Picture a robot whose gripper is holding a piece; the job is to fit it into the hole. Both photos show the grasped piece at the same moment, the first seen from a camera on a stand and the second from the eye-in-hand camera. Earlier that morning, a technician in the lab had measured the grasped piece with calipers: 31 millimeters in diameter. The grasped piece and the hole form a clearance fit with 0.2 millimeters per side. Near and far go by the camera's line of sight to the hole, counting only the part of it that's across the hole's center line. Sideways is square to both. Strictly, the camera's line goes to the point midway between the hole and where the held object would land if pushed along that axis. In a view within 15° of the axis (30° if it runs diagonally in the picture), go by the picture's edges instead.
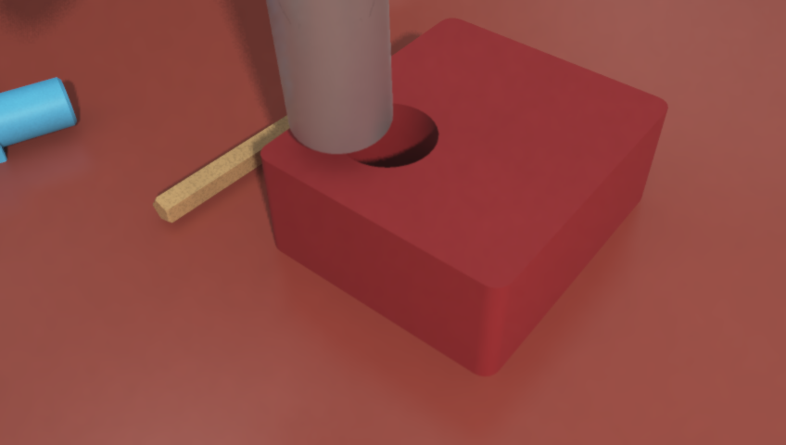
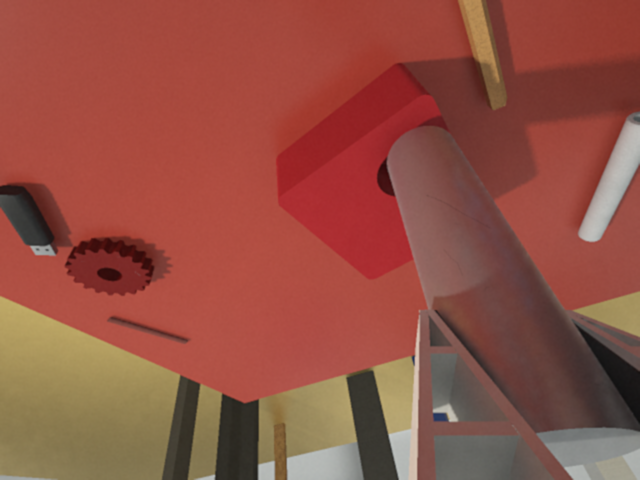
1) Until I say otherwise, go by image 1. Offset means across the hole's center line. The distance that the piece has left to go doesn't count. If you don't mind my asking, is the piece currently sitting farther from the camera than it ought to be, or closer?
closer
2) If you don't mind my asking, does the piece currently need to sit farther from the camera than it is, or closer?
farther
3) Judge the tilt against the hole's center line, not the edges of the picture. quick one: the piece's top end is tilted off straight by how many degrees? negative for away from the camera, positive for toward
+7.3°
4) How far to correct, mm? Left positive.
-13.9 mm
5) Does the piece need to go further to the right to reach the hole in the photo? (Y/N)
Y
